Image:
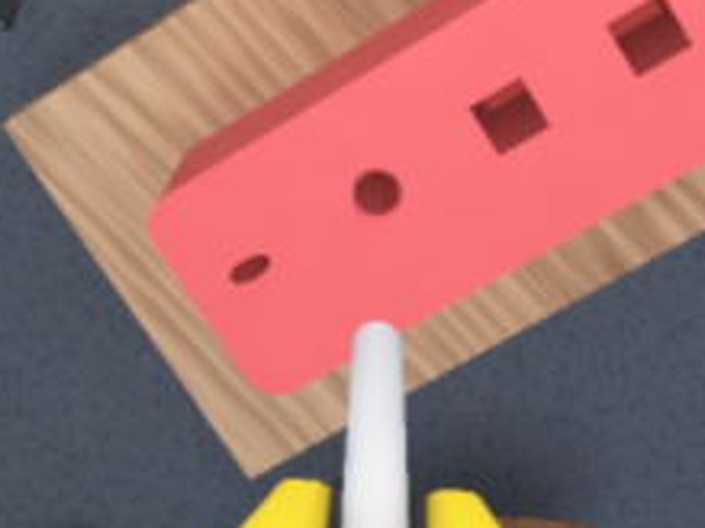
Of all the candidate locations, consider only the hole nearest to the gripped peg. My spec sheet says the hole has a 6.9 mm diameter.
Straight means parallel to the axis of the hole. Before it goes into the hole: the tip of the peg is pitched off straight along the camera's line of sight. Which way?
Away from the lens
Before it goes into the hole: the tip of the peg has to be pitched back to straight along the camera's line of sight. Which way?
Toward the lens
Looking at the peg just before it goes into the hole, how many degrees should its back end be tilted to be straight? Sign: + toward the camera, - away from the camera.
-4°
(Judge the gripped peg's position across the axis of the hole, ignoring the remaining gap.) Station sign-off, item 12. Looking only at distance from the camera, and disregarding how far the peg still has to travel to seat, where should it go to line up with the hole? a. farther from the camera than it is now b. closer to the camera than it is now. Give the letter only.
b
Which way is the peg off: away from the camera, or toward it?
away
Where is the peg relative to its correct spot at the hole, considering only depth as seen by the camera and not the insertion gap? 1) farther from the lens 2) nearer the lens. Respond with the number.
1
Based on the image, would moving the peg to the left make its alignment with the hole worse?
No
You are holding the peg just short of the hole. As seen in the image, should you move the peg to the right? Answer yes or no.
No
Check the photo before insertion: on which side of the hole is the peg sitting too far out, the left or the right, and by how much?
The right, 1.7 mm
